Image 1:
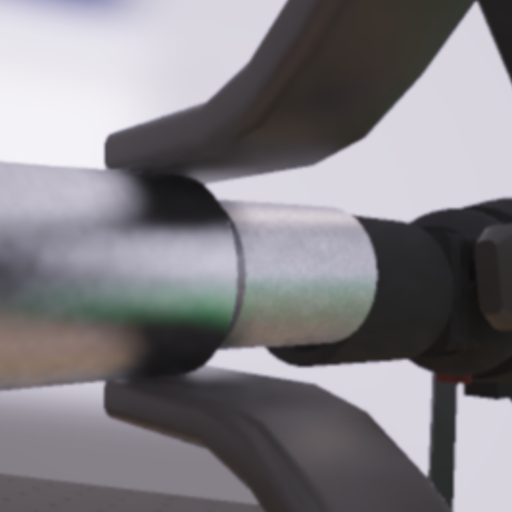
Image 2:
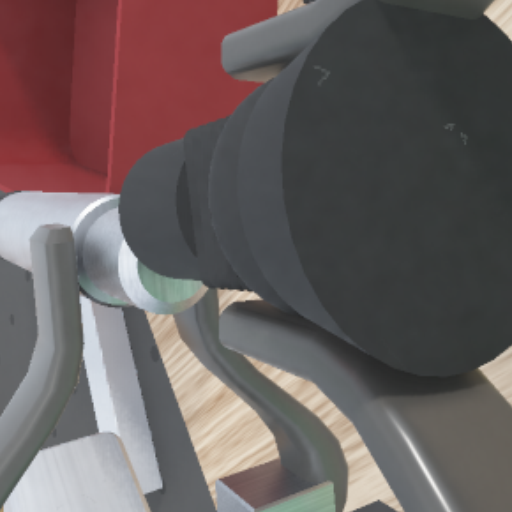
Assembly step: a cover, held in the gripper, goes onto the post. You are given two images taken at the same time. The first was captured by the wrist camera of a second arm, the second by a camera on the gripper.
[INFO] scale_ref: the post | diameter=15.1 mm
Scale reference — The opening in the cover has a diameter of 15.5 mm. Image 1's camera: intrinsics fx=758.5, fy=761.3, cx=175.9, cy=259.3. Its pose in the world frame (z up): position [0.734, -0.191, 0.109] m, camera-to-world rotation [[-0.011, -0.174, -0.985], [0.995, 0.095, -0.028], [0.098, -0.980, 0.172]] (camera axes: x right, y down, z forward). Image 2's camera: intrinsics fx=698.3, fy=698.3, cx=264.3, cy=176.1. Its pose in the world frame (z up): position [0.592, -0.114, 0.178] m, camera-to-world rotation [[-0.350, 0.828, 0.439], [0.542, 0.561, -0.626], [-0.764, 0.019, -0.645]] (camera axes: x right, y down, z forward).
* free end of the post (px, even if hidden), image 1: (336, 274)
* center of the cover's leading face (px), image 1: (297, 288)
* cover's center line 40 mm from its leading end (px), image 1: (473, 292)
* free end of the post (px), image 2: (174, 263)
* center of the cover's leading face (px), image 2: (183, 210)
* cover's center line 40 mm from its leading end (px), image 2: (368, 187)
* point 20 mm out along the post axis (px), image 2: (243, 279)
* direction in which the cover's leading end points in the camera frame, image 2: [-0.52, 0.09, 0.85]
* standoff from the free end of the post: 0.9 mm
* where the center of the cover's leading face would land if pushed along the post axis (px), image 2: (180, 210)
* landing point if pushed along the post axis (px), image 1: (292, 288)

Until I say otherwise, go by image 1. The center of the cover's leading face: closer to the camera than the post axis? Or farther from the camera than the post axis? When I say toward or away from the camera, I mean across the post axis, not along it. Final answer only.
farther

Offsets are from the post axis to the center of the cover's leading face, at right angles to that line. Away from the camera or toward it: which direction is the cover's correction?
Toward the camera.

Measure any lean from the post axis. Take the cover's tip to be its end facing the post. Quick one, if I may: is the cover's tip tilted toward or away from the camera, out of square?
Toward

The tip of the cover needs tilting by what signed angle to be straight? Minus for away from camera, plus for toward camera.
-5°

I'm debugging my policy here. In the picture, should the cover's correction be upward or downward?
Upward

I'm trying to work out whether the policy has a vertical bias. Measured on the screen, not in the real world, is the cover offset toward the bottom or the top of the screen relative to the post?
Bottom

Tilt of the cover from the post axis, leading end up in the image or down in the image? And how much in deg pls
up, 2 degrees

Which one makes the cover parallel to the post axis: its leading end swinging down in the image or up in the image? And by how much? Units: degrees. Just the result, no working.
down, 2 degrees
